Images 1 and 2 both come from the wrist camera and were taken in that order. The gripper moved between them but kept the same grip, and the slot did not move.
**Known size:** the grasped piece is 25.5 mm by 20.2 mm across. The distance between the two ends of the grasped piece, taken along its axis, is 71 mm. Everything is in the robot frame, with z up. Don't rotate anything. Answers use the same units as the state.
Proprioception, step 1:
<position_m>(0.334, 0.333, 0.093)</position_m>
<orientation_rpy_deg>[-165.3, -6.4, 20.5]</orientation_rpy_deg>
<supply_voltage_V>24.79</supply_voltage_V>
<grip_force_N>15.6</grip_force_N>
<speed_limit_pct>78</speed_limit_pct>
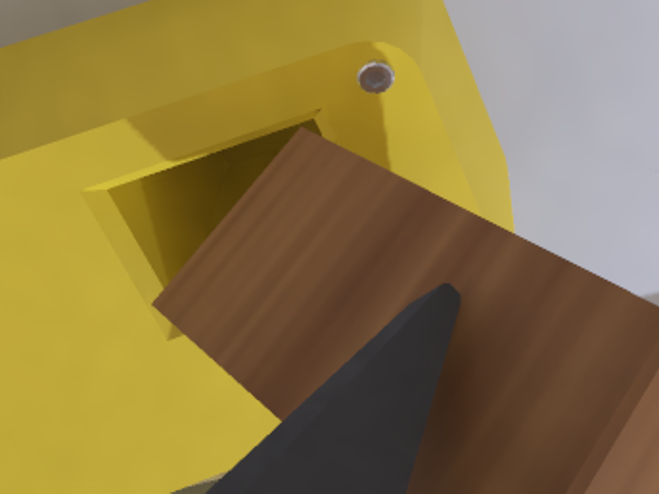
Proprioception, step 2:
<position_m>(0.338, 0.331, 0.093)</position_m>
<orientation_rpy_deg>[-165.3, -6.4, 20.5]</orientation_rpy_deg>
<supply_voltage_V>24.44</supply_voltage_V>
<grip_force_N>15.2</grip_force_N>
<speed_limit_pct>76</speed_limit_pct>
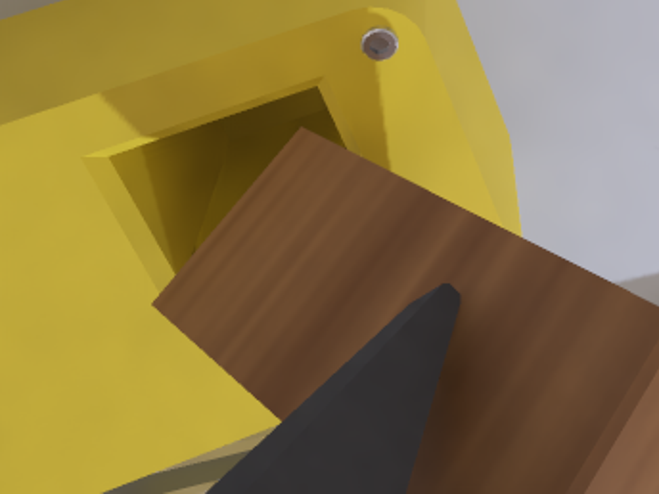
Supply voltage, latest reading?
24.44 V
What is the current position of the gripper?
(0.338, 0.331, 0.093)
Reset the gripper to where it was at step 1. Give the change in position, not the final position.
(-0.004, 0.002, 0.000)
